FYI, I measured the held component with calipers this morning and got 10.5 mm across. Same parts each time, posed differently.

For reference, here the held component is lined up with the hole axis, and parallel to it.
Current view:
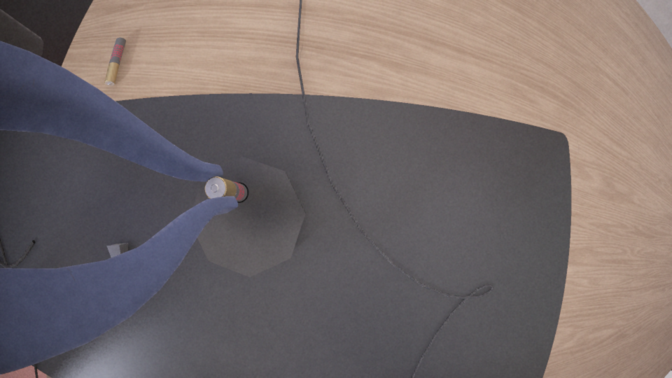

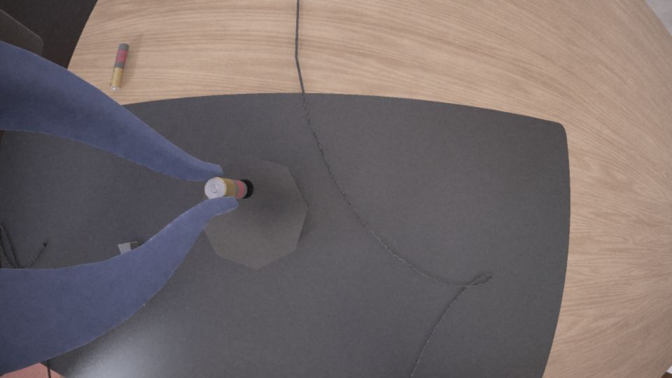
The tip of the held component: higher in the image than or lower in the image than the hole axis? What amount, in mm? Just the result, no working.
lower, 0.8 mm

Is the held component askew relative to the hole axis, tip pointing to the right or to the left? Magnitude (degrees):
left, 1°

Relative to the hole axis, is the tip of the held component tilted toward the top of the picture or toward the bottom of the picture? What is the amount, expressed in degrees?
up, 2°

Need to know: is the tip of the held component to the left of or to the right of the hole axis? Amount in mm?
left, 1.2 mm

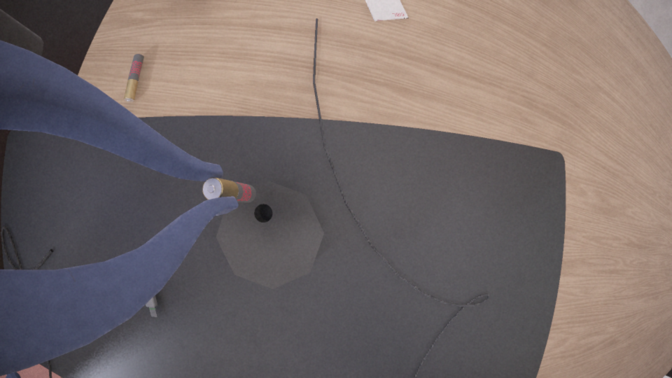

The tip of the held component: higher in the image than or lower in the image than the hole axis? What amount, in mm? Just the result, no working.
higher, 12.0 mm

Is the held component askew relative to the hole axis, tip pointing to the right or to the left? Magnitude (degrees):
right, 9°

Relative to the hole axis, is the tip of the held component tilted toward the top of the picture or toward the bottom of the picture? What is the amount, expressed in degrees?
0°

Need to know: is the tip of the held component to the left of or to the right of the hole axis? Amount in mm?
left, 6.5 mm

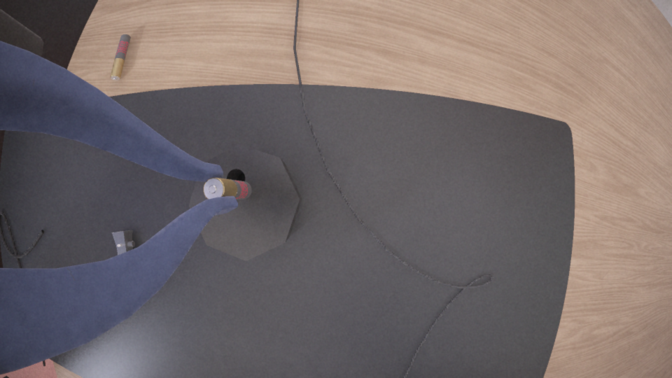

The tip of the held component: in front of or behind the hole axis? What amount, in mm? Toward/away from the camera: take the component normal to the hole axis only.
in front, 7.6 mm

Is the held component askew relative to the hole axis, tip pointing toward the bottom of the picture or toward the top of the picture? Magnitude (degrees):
up, 2°

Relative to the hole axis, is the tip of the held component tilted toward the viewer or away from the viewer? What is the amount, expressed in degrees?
toward, 2°

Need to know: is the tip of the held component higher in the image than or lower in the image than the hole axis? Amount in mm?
lower, 6.0 mm

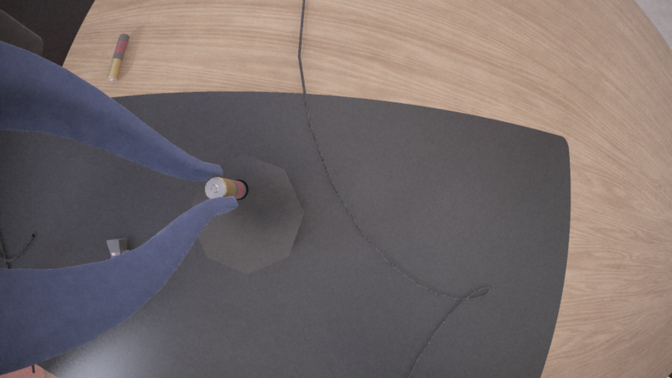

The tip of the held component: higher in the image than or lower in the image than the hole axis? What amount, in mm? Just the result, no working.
lower, 0.2 mm

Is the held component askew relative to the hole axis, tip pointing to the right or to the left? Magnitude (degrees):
left, 1°

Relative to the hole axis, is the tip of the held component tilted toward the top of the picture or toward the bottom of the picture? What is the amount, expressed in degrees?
up, 2°

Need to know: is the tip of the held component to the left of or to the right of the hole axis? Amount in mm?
left, 0.4 mm
